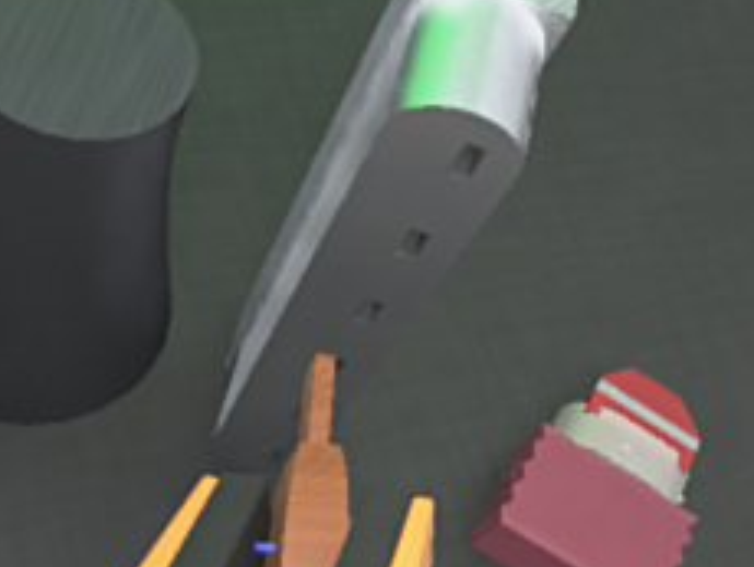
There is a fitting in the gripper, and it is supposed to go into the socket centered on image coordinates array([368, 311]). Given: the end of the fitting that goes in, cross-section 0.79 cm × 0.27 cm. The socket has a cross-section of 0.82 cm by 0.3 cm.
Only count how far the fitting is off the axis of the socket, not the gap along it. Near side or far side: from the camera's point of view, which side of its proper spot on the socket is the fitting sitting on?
Near side

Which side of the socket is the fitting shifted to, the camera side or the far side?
The camera side, 30.0 mm.

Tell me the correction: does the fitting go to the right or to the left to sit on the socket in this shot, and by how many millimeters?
To the right, 5.1 millimeters

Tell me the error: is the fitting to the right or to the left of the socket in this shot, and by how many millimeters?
To the left, 5.1 millimeters

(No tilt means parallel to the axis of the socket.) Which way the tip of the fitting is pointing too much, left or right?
It points too much to the left.

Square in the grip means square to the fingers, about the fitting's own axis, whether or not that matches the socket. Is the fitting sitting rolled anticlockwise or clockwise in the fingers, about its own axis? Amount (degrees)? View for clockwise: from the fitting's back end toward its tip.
Clockwise, 21°

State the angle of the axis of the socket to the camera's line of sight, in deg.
62°

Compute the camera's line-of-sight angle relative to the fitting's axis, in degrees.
68°

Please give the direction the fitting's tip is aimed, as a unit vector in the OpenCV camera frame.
[-0.06, -0.88, 0.48]

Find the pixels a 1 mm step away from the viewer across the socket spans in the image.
2.7

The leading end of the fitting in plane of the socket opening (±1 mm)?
No

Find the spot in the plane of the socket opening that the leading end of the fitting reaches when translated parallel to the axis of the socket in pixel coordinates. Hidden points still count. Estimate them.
(360, 216)

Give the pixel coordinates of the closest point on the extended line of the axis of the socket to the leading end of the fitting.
(334, 446)
